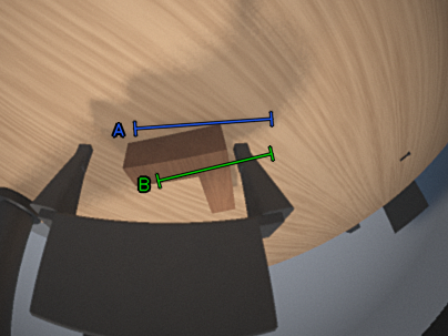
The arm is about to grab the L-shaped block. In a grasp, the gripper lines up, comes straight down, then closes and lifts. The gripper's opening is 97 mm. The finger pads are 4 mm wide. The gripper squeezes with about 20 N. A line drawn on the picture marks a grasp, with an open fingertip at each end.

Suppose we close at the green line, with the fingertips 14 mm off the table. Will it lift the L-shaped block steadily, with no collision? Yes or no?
Yes
